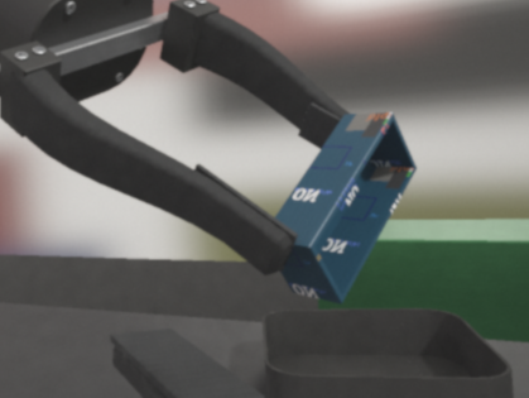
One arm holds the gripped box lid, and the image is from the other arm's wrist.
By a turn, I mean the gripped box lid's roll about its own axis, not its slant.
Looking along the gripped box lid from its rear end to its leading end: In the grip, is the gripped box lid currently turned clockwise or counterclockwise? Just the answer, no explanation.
Clockwise

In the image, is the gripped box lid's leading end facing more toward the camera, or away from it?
Toward

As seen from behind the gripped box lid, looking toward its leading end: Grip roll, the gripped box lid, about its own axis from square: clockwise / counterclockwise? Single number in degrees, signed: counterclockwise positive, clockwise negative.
-21

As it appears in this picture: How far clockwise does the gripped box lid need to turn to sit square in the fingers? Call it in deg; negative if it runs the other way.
21
